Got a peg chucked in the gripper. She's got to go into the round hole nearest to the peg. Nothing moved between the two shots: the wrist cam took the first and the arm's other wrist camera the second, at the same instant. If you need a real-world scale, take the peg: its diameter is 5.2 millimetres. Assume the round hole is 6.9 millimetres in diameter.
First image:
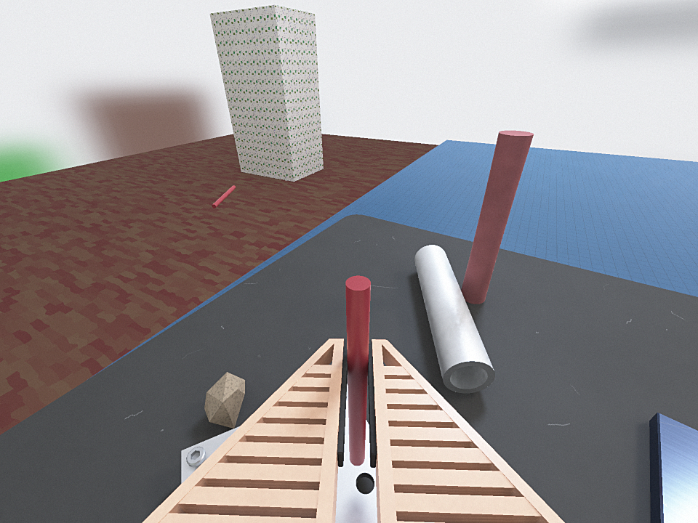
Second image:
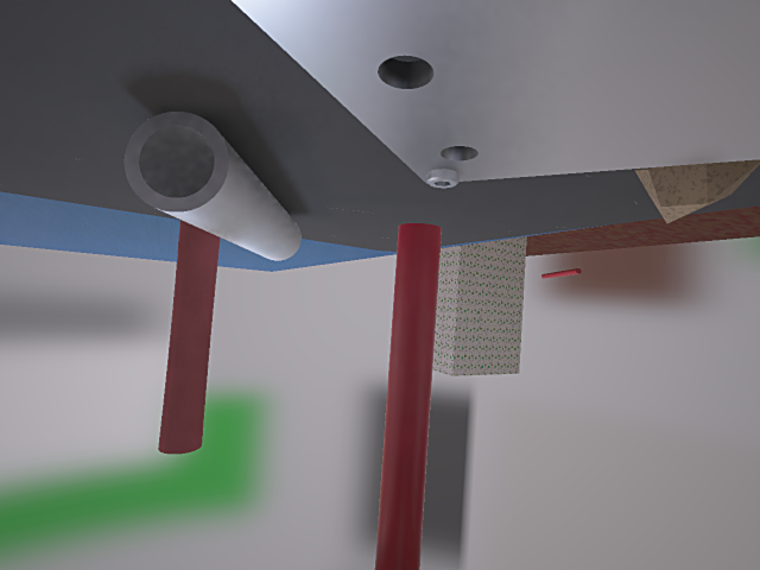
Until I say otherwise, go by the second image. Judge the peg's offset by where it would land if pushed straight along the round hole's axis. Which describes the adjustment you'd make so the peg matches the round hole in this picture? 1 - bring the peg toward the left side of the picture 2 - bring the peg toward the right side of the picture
1
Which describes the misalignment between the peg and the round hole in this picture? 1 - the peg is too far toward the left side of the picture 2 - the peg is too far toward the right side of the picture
2
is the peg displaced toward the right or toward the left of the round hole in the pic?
toward the right
